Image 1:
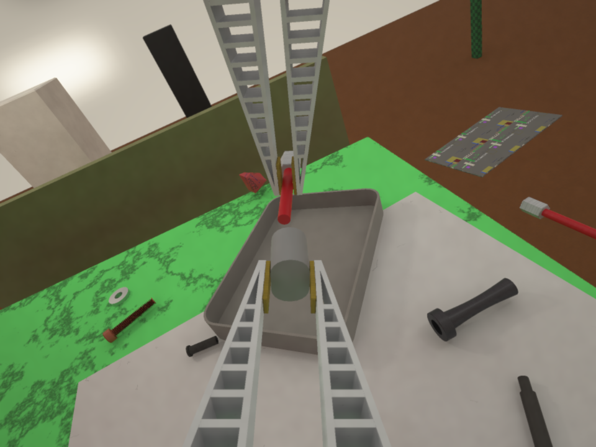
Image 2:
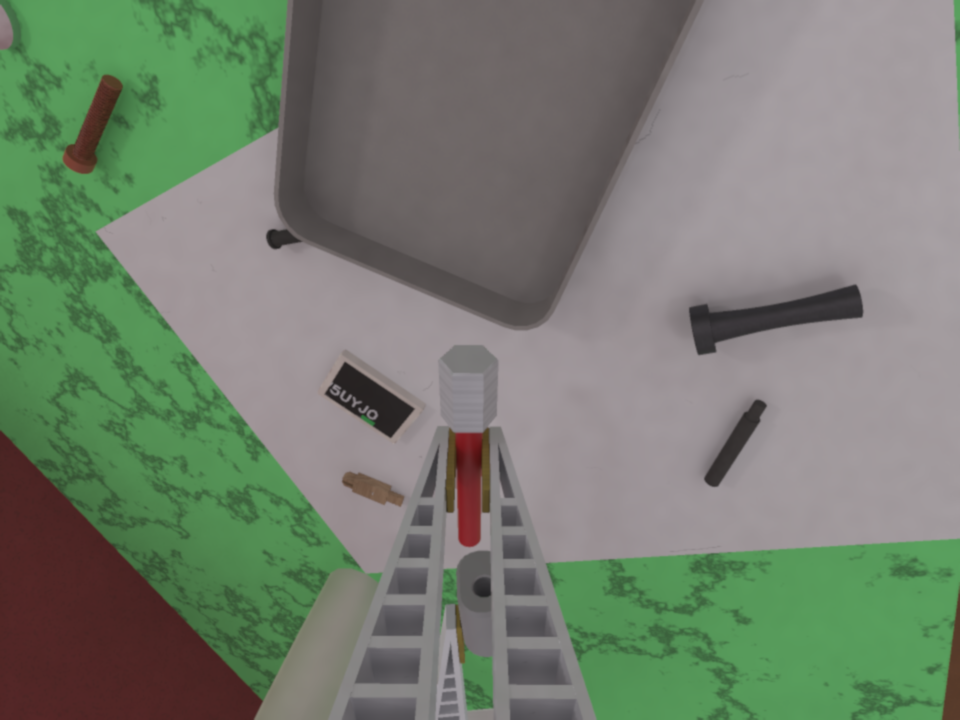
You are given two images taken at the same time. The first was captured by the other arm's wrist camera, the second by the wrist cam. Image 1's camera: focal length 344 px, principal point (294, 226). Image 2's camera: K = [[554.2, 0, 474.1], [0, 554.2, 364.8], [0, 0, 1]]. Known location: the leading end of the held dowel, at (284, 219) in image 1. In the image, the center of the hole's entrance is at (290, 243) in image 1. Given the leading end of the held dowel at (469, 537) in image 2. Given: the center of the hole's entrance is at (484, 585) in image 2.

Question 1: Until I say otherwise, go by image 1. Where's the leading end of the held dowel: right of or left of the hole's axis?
left
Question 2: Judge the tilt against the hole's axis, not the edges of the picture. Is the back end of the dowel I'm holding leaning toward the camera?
Yes.
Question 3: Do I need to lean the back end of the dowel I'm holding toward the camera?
No.
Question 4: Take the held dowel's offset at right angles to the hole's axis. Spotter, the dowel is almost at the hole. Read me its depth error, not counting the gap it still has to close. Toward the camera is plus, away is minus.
-1.9 mm
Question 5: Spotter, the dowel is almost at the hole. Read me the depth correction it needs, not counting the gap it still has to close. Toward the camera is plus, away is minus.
+1.9 mm
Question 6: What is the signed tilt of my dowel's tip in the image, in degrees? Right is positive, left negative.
-5°
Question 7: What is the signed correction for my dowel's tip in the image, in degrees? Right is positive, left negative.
5°
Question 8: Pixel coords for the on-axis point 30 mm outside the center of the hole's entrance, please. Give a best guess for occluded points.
(289, 211)
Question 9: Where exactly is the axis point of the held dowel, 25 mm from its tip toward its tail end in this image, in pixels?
(286, 195)
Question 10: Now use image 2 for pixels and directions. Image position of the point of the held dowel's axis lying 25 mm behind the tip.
(469, 486)
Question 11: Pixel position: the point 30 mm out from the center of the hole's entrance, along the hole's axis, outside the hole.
(477, 529)
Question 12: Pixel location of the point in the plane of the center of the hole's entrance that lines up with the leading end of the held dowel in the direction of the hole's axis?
(475, 582)
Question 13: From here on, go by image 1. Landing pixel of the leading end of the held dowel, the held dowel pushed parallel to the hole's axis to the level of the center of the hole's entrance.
(284, 246)
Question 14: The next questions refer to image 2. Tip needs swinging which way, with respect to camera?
Toward the camera.
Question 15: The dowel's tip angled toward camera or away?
away
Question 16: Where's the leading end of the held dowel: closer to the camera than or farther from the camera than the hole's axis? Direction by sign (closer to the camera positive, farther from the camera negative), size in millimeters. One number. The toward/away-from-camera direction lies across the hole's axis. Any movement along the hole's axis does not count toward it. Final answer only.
-2.1
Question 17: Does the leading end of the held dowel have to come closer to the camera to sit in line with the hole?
yes
